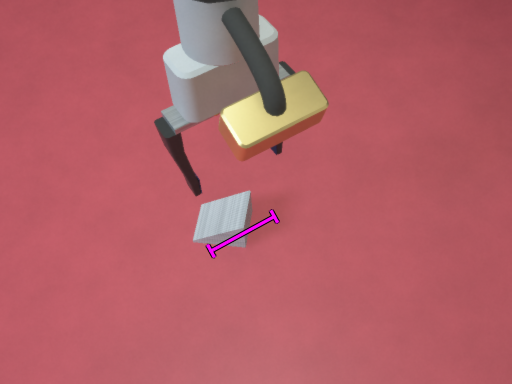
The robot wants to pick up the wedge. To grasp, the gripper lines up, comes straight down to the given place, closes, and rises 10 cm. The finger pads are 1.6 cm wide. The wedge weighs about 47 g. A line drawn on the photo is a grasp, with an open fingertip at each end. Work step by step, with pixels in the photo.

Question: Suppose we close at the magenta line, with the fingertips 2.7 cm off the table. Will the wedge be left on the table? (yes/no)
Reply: Open fingertips: [211, 251] and [274, 216]
Way in: clear.
The fingers overlap it by 0.9 cm from their tips.
They meet a corner or a slope.
That's too steep for friction to hold.
Answer: yes
